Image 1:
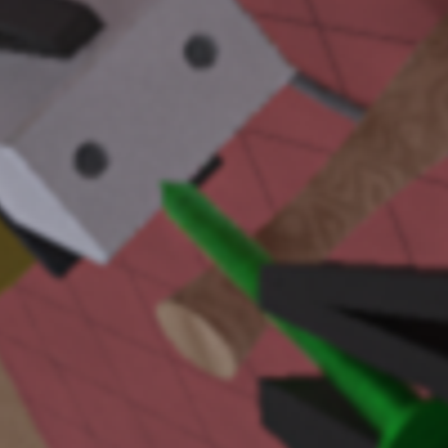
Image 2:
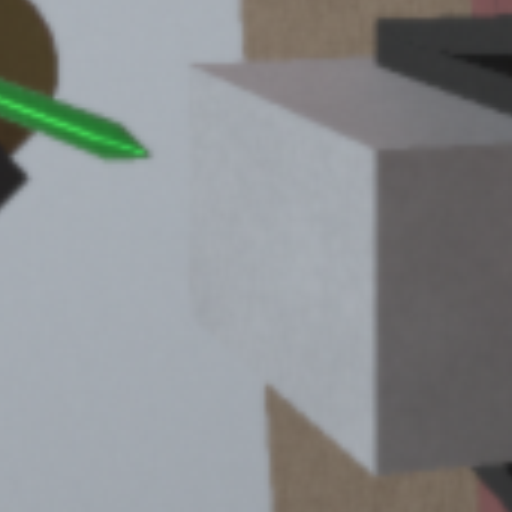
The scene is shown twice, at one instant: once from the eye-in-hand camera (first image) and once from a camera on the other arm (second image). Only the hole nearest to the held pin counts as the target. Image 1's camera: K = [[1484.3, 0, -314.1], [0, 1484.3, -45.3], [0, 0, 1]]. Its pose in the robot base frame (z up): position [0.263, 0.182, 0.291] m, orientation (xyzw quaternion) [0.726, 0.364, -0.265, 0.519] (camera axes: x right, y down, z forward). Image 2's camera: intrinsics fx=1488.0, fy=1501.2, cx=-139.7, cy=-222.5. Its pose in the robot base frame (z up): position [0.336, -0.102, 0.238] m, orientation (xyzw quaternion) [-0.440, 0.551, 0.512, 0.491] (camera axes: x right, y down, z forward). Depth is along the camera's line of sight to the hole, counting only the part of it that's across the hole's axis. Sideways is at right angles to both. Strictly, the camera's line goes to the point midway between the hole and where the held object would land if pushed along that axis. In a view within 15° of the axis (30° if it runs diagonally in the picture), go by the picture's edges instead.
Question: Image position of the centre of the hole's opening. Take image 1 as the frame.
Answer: (91, 160)
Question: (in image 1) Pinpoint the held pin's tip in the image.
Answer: (162, 182)
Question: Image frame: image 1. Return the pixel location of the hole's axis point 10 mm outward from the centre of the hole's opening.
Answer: (129, 173)
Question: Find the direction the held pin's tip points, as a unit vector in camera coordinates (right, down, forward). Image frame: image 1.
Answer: [0.00, -0.15, 0.99]
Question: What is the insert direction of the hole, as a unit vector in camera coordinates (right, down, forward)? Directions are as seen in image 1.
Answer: [-0.16, -0.01, 0.99]
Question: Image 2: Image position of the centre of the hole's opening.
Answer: (266, 193)
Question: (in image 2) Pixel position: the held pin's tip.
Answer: (147, 155)
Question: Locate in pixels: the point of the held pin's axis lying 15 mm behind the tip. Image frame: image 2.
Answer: (65, 122)
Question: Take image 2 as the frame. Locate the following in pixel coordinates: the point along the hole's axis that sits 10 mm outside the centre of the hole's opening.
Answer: (213, 161)
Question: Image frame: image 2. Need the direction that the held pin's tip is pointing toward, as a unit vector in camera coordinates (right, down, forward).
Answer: [0.40, -0.01, -0.92]
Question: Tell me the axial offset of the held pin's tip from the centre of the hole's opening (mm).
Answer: 22.5 mm
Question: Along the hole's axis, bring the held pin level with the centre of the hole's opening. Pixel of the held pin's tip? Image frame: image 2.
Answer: (254, 224)
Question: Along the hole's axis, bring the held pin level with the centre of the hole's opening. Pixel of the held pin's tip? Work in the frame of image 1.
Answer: (72, 151)
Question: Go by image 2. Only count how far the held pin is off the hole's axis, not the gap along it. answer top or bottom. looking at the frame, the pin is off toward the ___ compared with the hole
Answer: bottom
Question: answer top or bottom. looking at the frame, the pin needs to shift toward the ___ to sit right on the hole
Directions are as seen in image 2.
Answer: top
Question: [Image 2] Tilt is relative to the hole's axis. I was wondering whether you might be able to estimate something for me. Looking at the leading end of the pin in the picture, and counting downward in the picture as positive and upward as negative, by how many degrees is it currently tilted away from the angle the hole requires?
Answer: -7°
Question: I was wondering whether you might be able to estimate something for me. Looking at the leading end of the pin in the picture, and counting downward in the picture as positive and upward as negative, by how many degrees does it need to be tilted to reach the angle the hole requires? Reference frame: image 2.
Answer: +7°
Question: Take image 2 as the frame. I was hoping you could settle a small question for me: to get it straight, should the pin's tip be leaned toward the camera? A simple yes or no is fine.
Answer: Yes
